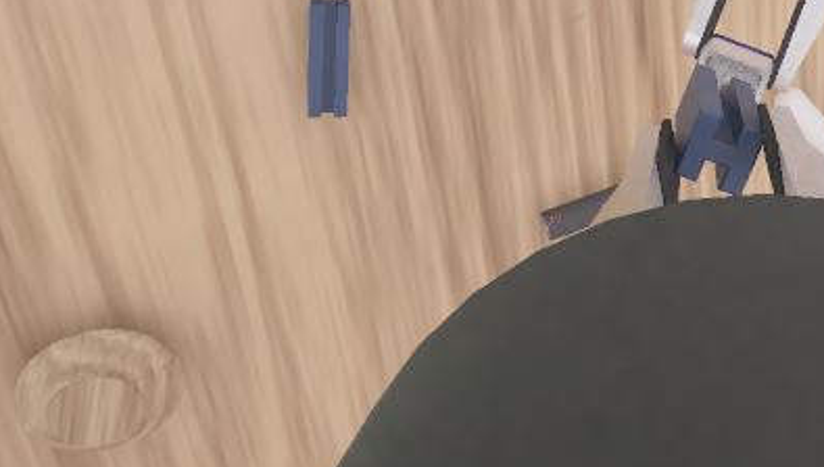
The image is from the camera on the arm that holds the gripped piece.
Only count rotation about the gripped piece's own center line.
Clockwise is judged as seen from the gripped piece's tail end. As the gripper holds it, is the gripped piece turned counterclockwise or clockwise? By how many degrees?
clockwise, 31°

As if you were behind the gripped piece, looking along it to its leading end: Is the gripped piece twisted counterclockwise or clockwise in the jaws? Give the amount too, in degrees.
clockwise, 31°
